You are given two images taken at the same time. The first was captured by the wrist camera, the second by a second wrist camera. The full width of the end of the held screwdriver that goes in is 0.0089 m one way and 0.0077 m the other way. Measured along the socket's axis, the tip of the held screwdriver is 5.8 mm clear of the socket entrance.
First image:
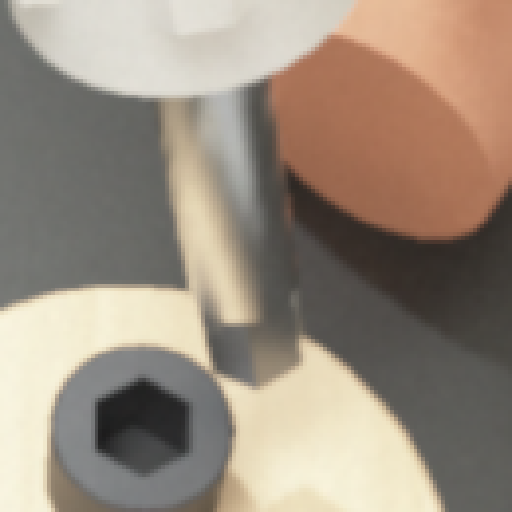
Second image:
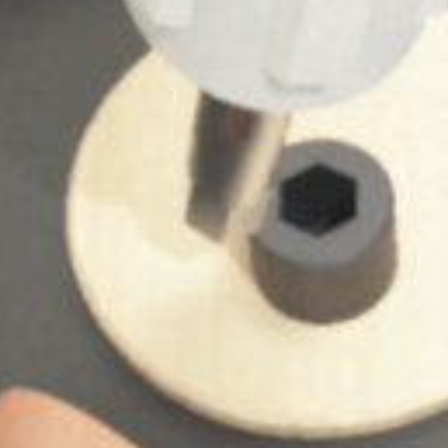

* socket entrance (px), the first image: [142, 426]
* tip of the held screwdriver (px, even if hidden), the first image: [256, 350]
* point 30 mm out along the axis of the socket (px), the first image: [173, 261]
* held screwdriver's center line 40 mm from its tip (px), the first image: [199, 17]
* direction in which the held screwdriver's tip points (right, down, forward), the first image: [0.16, 0.49, 0.86]
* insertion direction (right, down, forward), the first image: [-0.05, 0.33, 0.94]
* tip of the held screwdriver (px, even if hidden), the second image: [222, 208]
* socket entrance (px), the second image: [318, 199]
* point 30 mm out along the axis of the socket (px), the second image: [293, 6]
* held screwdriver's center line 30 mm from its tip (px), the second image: [255, 63]
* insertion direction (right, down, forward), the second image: [0.05, 0.35, 0.93]
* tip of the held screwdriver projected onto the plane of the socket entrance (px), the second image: [228, 240]
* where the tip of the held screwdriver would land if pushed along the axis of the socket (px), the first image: [248, 379]
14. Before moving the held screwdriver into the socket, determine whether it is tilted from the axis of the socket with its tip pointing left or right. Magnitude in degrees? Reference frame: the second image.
left, 11°
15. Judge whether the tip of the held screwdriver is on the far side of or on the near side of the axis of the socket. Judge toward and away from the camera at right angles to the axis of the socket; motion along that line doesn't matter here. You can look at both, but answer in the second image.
near side
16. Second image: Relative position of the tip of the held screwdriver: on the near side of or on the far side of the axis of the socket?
near side
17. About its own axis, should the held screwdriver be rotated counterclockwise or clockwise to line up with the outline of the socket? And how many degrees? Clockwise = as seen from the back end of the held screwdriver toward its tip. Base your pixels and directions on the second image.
0°
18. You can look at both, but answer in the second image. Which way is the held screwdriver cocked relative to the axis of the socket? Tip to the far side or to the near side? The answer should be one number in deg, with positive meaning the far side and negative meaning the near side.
12
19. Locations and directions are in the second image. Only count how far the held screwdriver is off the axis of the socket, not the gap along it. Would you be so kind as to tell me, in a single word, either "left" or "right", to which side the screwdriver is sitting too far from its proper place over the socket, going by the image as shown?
left
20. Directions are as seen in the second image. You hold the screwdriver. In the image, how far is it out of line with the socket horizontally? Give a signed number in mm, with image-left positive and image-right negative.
+10 mm
